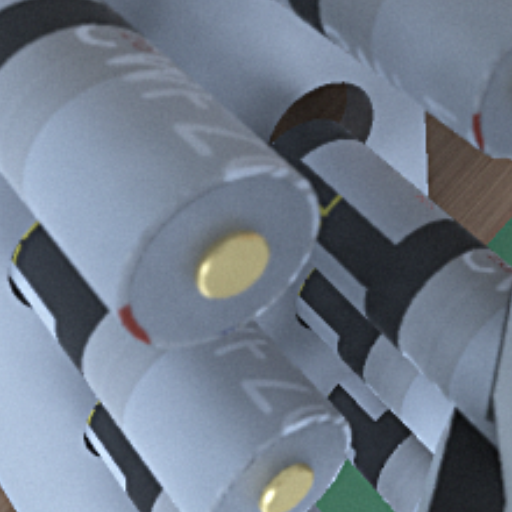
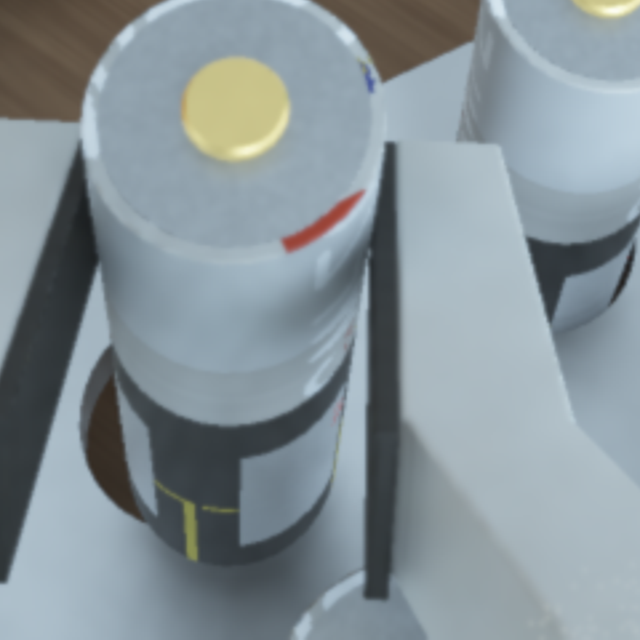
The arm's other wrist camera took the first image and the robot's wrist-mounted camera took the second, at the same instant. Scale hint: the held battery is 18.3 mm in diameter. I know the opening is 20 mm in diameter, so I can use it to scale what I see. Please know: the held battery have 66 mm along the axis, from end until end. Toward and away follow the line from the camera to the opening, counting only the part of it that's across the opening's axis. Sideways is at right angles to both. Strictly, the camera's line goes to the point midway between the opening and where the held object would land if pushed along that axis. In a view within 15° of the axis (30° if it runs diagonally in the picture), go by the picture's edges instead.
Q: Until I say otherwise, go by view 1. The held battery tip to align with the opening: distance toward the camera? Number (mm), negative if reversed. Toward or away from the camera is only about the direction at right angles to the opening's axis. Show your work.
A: View 1: tip at (301, 167), opening at (322, 136)
View 2: tip at (233, 454), opening at (190, 412)
Let g be the gap along the axis, d the offset away from view 1's camera, and s the offset downward in view 1
s ≈ 5.9 mm
In view 1 it looks 0.9 mm out along the axis: 0.74 g + 0.67 d - 0.02 s = 0.9
In view 2 it looks 3.3 mm across the axis (right is positive): 0.68 d + 0.73 s = 3.3
Solving: g = 2.7 mm, d = -1.5 mm
Final answer: -1.5
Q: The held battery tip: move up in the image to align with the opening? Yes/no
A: yes
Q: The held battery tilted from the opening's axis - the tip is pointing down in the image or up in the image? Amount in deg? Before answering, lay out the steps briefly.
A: Tip at (301, 167)
30 mm back along its center line: (420, 276)
If it were straight, that would be at (421, 273)
The difference has a component of 2.8 px down in the image
At about 7.29 px/mm, that's 2.8 / 7.29 = 0.4 mm
Its back end leans asin(0.4 / 30) = 1° that way, so its tip points up in the image
Final answer: 1° up
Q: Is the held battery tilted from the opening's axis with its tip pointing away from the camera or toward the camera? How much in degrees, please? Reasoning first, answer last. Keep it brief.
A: If it were straight, the held battery would be seen about 48° from end-on
It's seen about 49° from end-on
Its back end leans 49 - 48 = 1° away from the camera, so its tip points toward the camera
Final answer: 1° toward
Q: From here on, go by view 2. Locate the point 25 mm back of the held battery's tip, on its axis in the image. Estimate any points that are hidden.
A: (233, 352)
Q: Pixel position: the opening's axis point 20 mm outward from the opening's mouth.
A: (181, 332)
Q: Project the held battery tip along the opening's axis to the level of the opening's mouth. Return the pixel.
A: (233, 464)
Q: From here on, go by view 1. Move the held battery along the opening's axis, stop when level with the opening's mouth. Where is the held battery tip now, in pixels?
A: (291, 159)
